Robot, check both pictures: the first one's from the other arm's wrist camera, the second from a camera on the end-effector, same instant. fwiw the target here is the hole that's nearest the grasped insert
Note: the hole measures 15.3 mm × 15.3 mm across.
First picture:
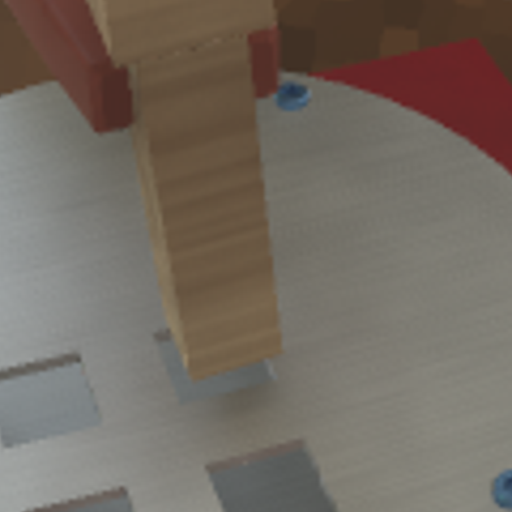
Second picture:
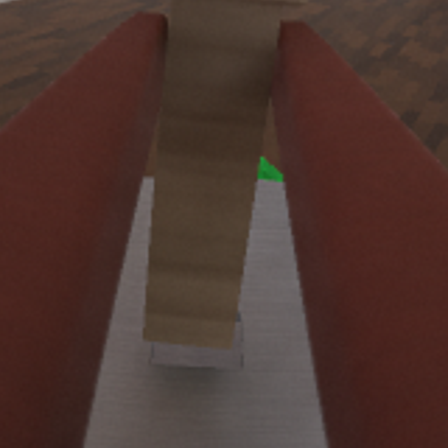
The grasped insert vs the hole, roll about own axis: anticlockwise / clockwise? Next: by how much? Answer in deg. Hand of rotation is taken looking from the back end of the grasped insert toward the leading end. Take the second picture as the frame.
0 deg
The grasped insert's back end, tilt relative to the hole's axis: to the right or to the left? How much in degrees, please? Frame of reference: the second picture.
Right, 4 deg
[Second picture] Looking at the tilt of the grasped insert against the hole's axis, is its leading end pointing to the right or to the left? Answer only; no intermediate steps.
Left
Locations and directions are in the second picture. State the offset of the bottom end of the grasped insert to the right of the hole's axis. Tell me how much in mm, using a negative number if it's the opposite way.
-1.6
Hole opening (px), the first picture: [213, 355]
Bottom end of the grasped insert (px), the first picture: [222, 334]
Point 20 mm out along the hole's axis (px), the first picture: [208, 264]
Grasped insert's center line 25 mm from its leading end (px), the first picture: [204, 217]
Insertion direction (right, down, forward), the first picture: [-0.02, 0.80, 0.60]
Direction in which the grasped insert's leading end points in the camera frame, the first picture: [0.05, 0.79, 0.62]
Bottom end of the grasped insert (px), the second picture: [188, 318]
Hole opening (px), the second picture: [197, 337]
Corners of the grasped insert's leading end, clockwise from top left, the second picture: [150, 288], [230, 296], [231, 349], [142, 340]
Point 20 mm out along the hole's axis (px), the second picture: [199, 251]
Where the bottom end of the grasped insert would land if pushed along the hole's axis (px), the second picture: [188, 336]
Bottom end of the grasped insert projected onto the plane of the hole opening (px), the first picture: [224, 354]
